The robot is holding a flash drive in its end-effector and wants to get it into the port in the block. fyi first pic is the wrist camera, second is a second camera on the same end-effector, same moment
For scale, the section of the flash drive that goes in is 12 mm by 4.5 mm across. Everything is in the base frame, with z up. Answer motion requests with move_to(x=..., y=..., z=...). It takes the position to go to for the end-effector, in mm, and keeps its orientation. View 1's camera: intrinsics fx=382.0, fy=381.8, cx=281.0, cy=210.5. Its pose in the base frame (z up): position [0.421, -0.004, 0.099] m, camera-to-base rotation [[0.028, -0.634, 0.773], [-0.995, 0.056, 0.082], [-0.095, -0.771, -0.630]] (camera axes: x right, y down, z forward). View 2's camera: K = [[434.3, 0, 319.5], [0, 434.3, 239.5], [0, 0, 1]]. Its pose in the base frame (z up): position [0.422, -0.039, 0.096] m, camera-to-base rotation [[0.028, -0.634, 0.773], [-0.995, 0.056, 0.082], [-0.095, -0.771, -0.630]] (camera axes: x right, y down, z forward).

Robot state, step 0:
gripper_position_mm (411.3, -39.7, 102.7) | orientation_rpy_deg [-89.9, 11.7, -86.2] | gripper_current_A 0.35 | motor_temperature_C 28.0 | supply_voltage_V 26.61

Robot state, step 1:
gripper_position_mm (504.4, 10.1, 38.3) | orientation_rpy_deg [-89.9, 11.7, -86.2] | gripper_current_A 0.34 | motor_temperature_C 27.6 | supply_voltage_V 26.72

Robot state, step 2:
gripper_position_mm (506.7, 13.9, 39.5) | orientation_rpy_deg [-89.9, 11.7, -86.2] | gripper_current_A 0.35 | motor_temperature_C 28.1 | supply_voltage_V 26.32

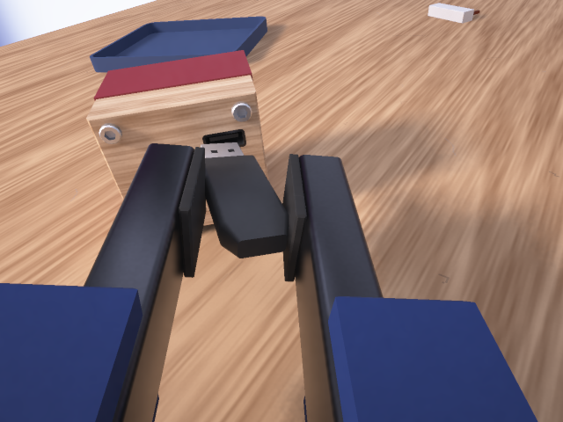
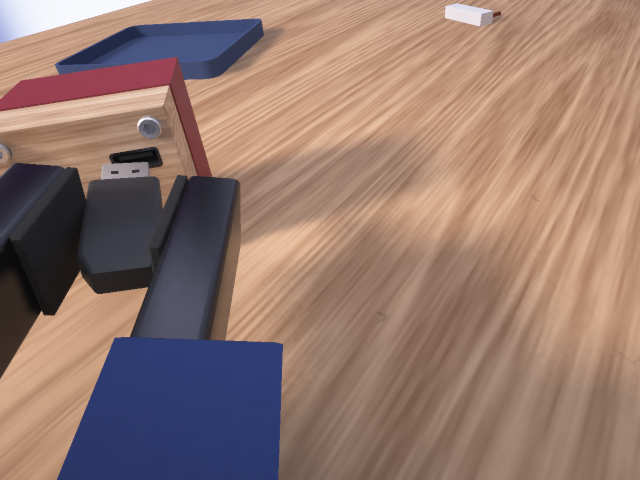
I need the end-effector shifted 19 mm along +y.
move_to(x=506.7, y=32.9, z=39.5)
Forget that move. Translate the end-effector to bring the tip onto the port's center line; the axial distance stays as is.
move_to(x=507.2, y=11.7, z=39.9)
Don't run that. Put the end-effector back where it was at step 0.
move_to(x=411.3, y=-39.7, z=102.7)
